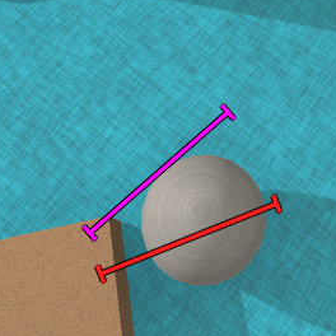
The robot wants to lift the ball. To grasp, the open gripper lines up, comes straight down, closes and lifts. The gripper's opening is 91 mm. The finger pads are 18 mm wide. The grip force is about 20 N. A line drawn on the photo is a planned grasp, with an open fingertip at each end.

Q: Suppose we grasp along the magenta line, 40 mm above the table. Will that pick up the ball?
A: No.
